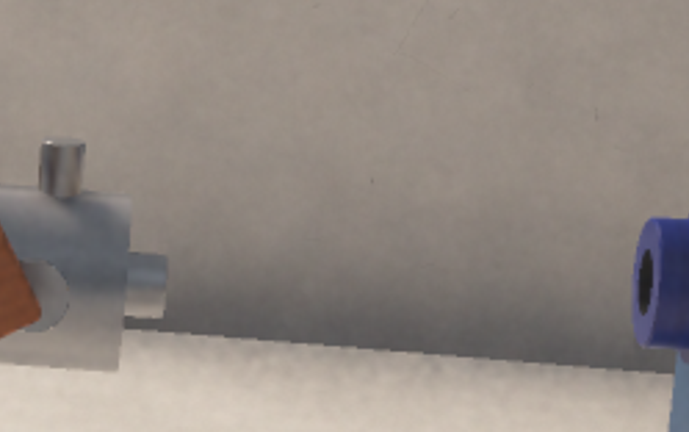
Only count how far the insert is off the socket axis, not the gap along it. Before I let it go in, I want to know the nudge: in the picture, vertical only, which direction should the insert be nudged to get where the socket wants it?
Up

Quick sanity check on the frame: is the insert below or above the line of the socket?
Below
